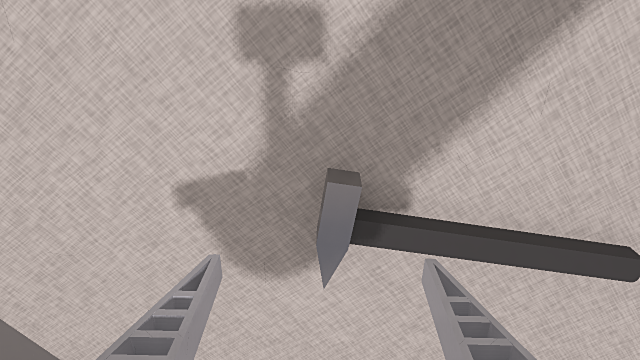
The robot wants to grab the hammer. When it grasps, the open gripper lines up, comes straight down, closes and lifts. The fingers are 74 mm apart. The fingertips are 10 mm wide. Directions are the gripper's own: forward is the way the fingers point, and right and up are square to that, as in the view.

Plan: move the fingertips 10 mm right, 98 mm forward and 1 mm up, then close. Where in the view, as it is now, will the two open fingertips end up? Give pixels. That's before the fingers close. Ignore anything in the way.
[278, 160] and [403, 162]

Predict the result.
The fingers miss it, and close on air.

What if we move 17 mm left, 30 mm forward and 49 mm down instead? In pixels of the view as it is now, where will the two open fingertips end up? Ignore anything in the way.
[211, 306] and [362, 309]

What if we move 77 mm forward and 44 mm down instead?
[260, 244] and [384, 246]

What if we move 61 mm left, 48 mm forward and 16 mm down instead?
[126, 227] and [274, 230]

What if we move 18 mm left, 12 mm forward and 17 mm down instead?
[188, 279] and [366, 283]

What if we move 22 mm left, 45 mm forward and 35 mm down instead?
[207, 263] and [351, 266]

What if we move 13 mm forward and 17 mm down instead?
[233, 279] and [410, 283]

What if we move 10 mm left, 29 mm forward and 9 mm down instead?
[216, 241] and [383, 244]

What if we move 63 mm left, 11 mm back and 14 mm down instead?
[42, 313] and [247, 317]
